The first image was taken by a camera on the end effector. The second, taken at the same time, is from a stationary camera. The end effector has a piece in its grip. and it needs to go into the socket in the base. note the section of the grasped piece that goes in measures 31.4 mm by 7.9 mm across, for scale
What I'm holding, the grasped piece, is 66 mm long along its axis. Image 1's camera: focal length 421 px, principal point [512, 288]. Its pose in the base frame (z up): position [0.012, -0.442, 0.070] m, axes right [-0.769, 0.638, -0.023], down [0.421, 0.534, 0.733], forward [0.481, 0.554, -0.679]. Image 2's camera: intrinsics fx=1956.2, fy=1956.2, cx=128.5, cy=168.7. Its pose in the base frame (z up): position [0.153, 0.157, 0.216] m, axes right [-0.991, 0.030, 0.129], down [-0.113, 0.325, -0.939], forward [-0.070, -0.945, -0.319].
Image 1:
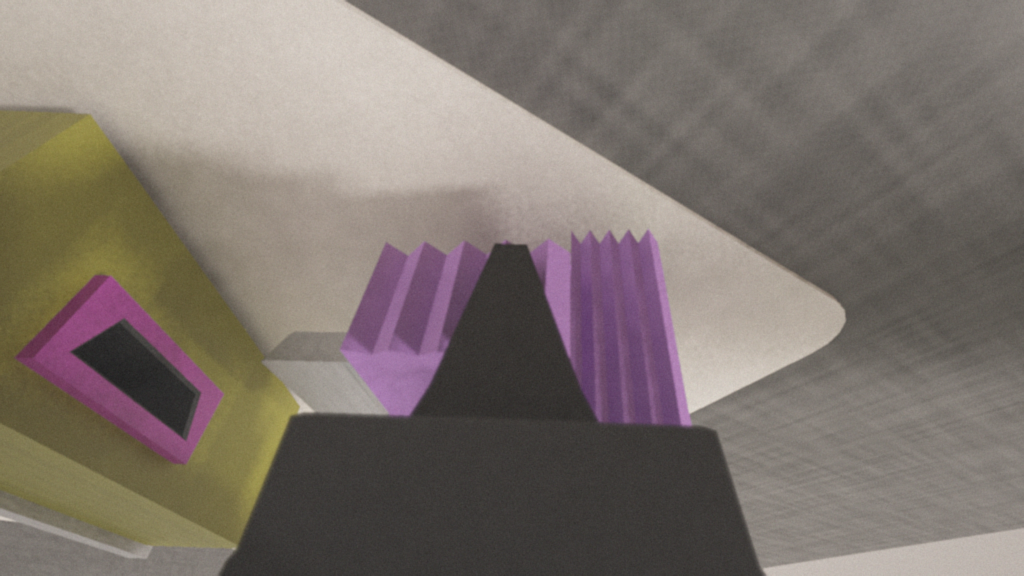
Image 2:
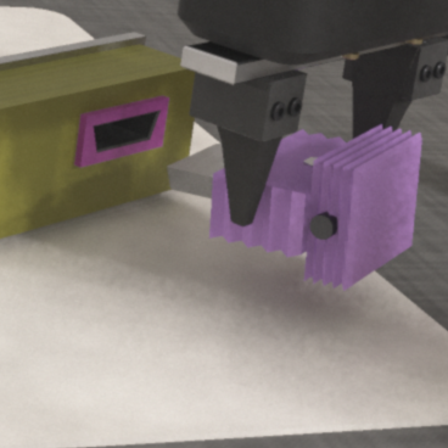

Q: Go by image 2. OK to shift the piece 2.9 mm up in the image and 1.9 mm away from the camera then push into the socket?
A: No. Tilt the piece's tail end 7° down in the image and 6° toward the camera, pivoting on its leading end. Then make that move, and guide it straight in.
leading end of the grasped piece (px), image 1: [311, 384]
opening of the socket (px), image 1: [152, 380]
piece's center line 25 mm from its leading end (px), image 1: [430, 388]
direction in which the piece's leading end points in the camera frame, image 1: [-0.99, 0.00, 0.15]
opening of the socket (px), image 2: [125, 131]
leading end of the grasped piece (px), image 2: [190, 166]
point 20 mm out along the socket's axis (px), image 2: [174, 150]
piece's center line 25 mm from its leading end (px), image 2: [262, 182]
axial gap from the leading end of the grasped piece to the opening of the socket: 28.8 mm
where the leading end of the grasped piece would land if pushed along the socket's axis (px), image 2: [119, 139]
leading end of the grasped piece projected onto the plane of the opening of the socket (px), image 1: [167, 379]
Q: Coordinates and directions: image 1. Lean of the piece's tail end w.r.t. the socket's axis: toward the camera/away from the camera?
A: toward
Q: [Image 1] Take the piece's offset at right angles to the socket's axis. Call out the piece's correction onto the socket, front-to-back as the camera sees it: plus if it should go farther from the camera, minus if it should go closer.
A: -3.5 mm
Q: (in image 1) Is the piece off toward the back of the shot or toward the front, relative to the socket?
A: Toward the back
